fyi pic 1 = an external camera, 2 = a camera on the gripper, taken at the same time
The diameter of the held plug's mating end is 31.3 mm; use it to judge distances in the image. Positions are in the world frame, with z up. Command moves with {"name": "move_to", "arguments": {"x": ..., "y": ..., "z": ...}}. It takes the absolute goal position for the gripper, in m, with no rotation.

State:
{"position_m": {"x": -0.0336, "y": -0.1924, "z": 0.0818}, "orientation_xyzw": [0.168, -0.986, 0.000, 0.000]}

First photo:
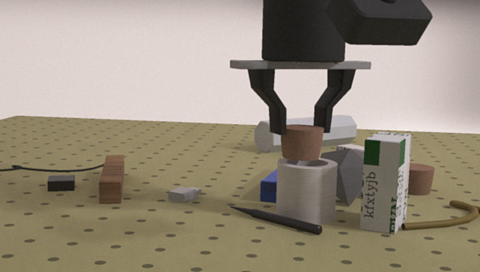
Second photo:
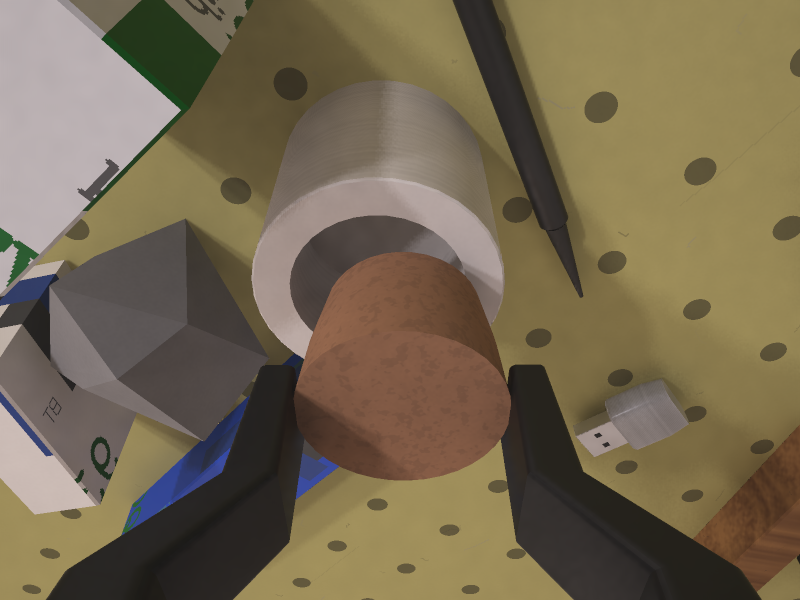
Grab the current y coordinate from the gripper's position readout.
-0.1924 m
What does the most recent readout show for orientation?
[0.168, -0.986, 0.000, 0.000]
